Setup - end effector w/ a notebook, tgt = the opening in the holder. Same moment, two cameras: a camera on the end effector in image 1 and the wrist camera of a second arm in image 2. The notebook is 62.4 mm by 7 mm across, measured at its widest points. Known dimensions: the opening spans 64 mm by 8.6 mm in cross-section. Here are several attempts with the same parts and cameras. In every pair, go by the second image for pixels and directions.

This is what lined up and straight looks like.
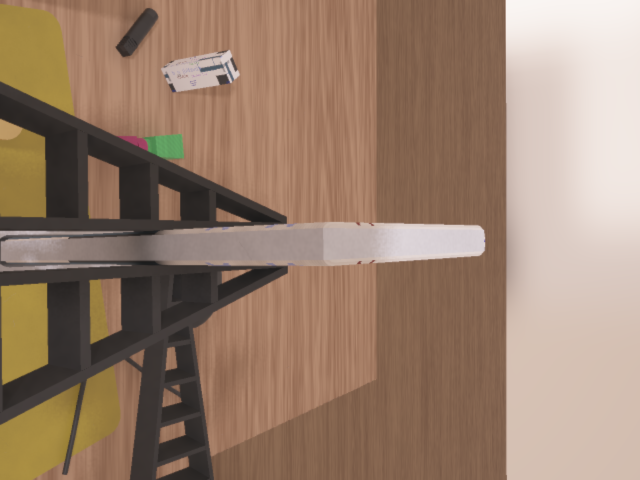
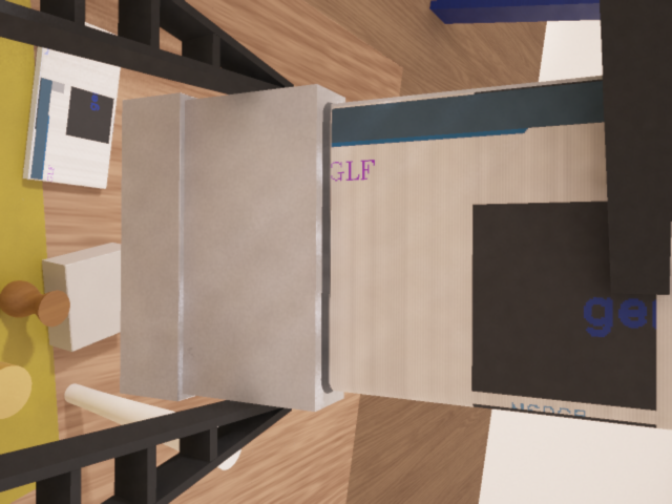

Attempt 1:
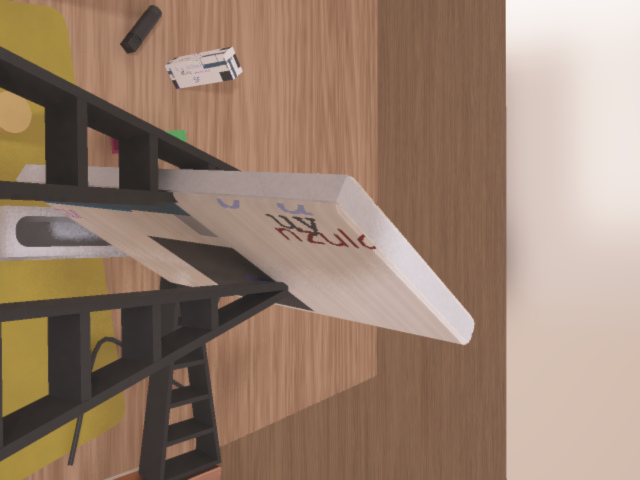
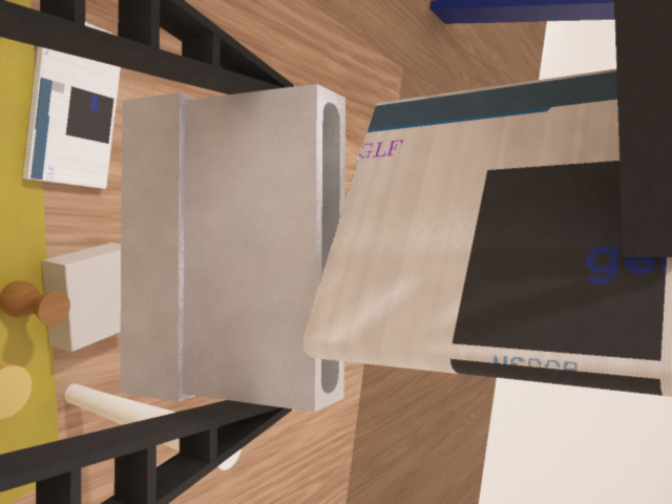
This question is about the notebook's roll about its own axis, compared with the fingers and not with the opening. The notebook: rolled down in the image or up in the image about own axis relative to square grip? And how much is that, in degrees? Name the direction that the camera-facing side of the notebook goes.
up, 29°

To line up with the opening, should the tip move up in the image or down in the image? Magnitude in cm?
down, 0.58 cm

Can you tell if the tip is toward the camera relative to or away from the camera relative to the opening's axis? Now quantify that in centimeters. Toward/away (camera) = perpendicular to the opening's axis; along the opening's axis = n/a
away, 0.05 cm

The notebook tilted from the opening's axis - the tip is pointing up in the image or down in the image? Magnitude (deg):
down, 1°

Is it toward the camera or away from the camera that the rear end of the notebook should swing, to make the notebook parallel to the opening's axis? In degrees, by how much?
away, 6°
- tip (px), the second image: (347, 221)
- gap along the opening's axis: 0.39 cm
